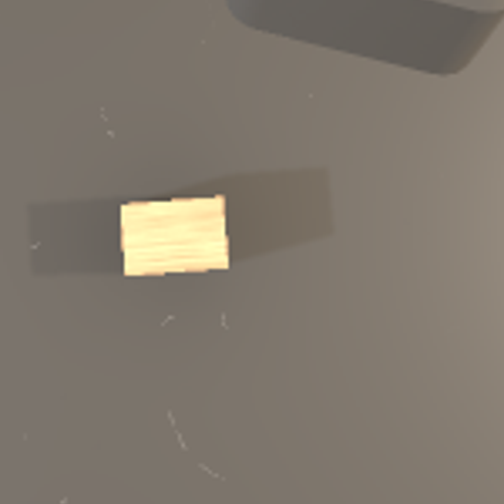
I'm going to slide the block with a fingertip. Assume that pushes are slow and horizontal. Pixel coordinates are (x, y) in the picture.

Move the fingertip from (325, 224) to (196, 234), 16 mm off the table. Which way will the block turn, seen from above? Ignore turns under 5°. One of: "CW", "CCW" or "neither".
neither

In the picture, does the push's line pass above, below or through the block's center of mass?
Through it

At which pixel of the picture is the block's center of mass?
(173, 235)
